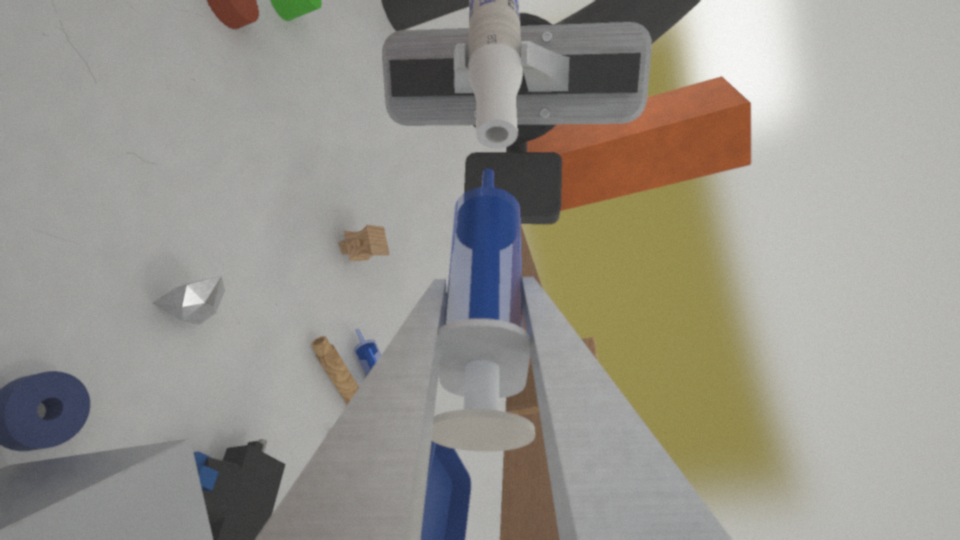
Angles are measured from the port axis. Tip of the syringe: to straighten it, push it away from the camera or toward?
Toward
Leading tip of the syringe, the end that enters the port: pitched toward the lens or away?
Away
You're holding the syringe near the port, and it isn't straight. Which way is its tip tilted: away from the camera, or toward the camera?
away
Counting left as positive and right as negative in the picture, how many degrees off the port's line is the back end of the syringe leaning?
2°
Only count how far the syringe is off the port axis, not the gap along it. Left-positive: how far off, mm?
2.7 mm
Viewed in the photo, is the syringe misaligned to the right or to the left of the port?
Left
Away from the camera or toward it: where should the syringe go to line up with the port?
Toward it
